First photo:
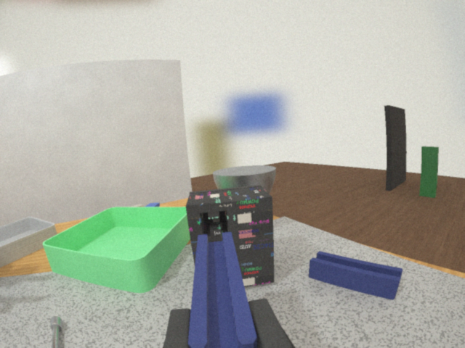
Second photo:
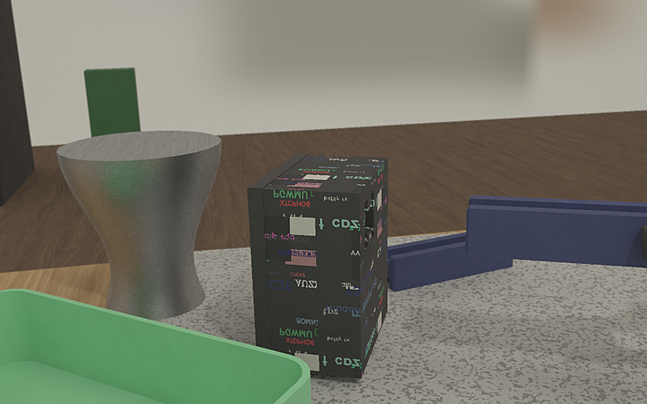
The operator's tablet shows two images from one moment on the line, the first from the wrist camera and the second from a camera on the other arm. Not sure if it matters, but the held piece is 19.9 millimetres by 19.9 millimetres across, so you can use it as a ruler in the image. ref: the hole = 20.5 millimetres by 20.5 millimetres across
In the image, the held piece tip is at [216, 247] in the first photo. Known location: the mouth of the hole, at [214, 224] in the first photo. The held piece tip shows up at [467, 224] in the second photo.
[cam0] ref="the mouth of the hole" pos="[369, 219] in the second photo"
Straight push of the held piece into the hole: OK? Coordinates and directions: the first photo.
Yes. It's lined up and straight, so slide it straight in.

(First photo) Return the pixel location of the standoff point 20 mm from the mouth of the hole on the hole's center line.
[215, 234]

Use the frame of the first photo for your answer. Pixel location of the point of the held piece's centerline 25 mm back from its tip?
[217, 268]

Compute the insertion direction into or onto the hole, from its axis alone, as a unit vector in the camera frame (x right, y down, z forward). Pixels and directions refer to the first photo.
[-0.08, -0.15, 0.99]

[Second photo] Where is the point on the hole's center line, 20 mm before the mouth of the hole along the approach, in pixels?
[417, 222]

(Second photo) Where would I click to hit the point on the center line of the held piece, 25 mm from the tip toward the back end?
[531, 228]

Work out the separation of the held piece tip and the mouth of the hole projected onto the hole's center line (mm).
40.5

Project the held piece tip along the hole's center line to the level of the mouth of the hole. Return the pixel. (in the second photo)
[369, 219]

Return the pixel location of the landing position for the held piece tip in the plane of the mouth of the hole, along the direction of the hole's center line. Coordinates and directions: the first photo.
[214, 224]
